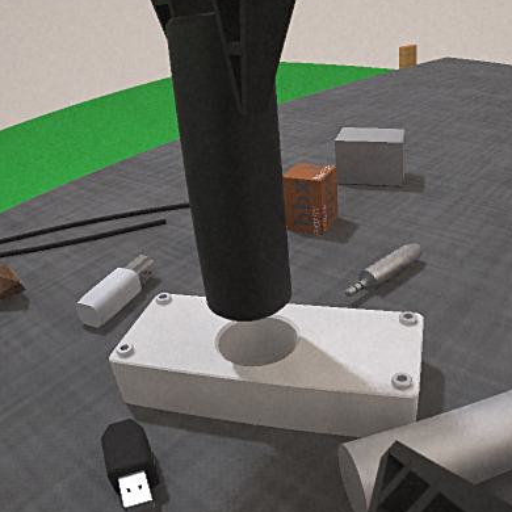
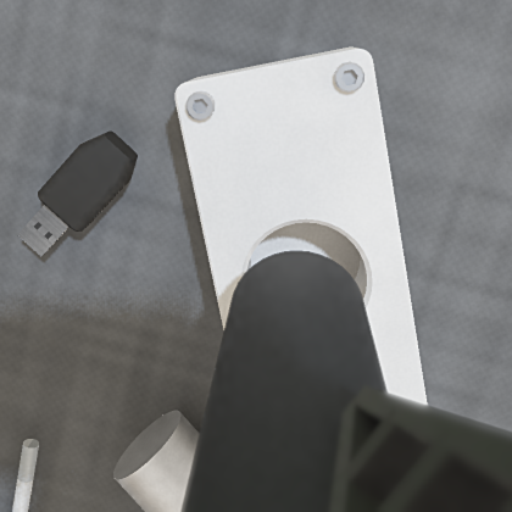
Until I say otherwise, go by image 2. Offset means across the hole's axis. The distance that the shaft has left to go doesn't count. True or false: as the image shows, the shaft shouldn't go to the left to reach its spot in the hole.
True
